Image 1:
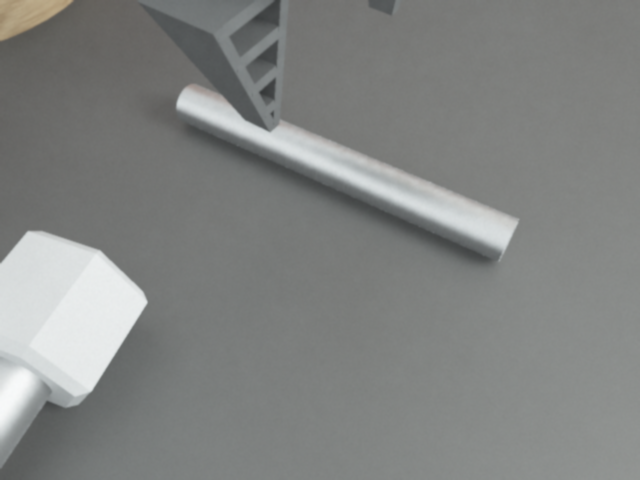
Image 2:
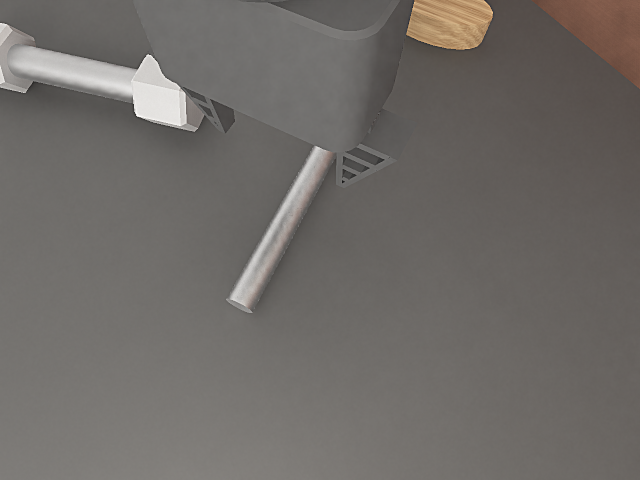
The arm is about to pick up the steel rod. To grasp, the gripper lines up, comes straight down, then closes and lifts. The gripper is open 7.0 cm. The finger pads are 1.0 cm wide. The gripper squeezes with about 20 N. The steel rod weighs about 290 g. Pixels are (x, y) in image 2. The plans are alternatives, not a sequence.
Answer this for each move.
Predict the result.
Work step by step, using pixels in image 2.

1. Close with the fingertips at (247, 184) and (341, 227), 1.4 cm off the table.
Way in: clear.
The fingers overlap it by 0.4 cm from their tips.
They meet a corner or a slope.
That's too steep for friction to hold.
Answer: It slips out of the fingers as they lift.

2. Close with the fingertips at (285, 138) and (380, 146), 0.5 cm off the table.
Way in: clear.
The fingers overlap it by 1.3 cm from their tips.
Width at the pads: 2.2 cm
Once gripped, the pads press on it about 15° from head-on.
Weight: about 290 g
Center of mass: (294, 205), 6.1 cm horizontally from the middle of where it's gripped
That's more twist than the pads can resist.
Answer: It swings in the fingers, since they grip too far from its center of mass.

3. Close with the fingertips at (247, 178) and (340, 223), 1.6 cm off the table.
Way in: clear.
The fingers overlap it by 0.2 cm from their tips.
They meet a corner or a slope.
That's too steep for friction to hold.
Answer: It slips out of the fingers as they lift.
